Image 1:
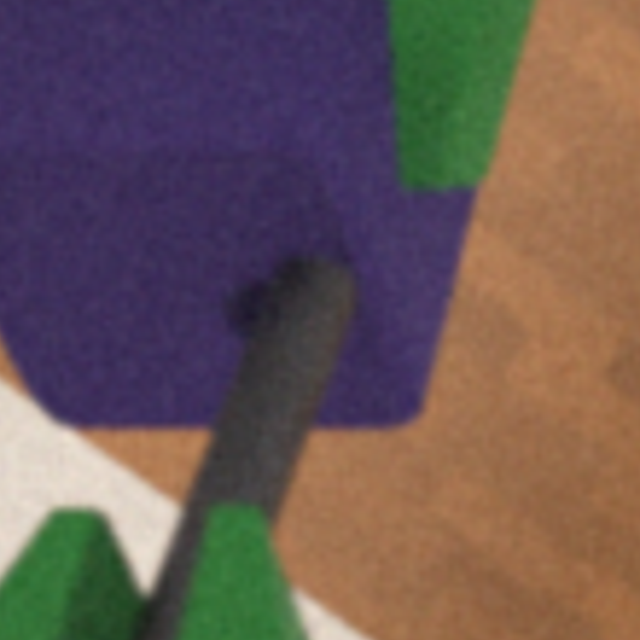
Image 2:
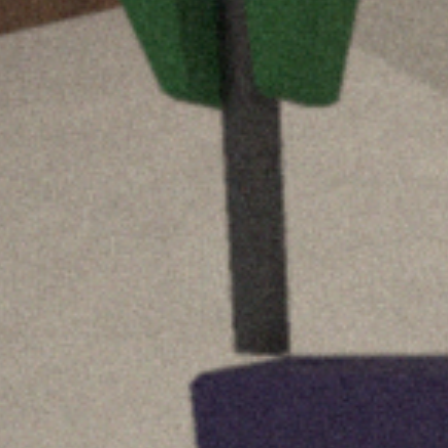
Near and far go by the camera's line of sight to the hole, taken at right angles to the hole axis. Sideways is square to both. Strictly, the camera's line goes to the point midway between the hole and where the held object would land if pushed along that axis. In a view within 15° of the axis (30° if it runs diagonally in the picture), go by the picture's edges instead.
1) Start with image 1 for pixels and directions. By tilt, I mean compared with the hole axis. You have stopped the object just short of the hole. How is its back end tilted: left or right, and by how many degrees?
Left, 3°
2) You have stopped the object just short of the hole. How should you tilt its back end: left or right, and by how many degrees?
Right, 3°
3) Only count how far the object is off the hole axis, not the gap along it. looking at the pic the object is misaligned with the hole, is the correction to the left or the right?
to the left
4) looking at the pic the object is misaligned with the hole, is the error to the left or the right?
to the right
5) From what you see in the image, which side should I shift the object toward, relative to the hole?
The left
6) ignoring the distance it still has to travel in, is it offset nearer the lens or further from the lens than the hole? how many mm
nearer the lens, 5.6 mm
